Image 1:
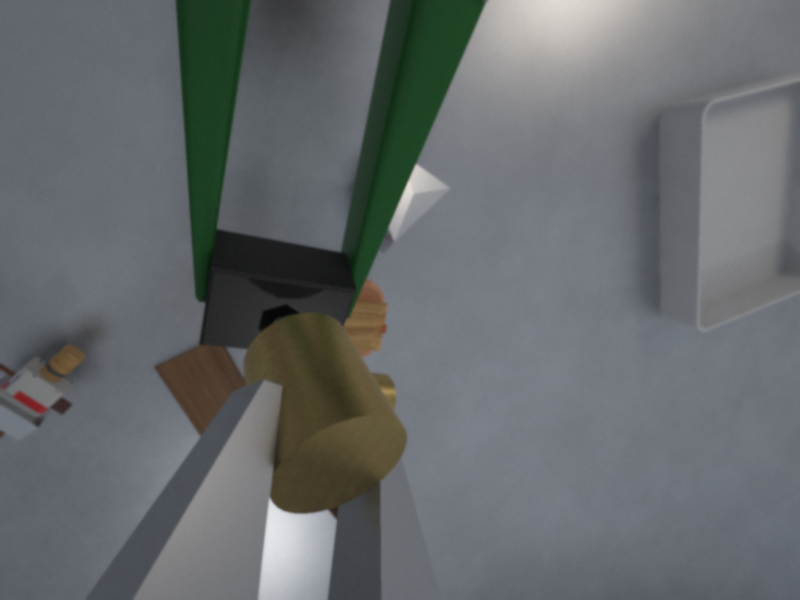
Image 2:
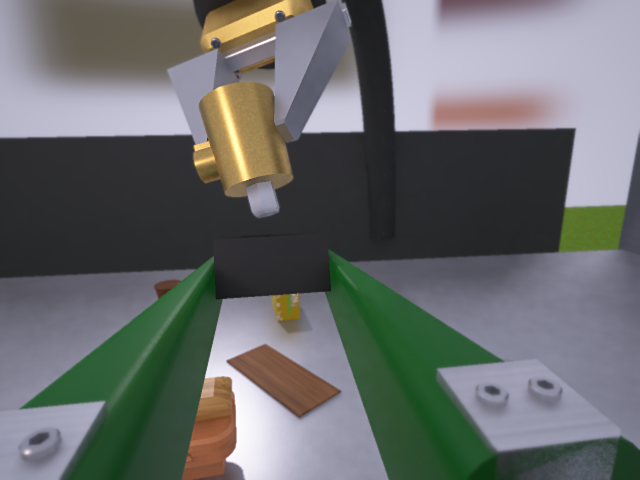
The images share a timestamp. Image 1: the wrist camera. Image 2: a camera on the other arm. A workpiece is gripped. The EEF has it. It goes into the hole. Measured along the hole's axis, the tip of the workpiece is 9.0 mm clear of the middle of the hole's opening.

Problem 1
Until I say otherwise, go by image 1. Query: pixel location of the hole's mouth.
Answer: [281, 322]
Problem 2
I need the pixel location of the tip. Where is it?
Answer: [286, 327]
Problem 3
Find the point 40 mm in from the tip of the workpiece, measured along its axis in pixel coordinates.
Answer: [331, 441]
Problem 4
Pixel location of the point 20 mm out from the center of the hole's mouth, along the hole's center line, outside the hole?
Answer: [284, 369]
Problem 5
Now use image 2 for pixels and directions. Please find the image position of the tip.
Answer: [267, 214]
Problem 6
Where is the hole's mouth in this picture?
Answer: [268, 238]
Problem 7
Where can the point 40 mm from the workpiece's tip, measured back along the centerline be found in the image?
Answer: [241, 118]
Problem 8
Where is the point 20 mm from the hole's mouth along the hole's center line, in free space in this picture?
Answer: [265, 190]
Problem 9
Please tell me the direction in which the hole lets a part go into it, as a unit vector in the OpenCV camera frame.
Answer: [0.07, 0.99, -0.11]
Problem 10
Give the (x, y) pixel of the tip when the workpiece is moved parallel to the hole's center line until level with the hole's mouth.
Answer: [268, 237]
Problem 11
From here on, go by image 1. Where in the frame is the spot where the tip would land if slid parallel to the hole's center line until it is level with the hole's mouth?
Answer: [284, 308]
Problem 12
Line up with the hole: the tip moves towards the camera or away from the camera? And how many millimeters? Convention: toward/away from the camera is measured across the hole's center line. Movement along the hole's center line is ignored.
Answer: Away, 5.5 mm
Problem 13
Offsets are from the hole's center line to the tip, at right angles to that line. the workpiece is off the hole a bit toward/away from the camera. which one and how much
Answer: toward, 5.5 mm
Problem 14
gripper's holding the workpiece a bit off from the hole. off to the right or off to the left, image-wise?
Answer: to the right
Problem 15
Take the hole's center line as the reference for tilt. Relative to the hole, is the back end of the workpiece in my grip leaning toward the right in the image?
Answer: Yes
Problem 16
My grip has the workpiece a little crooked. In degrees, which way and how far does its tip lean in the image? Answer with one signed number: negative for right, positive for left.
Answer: 12°
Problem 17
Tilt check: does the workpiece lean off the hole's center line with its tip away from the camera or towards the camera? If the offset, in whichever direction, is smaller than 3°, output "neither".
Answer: neither
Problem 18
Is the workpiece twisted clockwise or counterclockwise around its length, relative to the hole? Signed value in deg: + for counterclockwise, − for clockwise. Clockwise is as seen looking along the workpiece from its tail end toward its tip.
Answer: -11
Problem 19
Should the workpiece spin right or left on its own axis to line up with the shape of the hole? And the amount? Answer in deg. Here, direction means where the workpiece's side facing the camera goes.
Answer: Left, 11°
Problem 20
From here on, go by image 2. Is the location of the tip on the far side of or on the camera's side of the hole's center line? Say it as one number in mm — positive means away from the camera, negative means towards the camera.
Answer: -5.6
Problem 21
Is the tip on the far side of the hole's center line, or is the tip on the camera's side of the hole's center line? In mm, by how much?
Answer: Camera's side, 5.6 mm
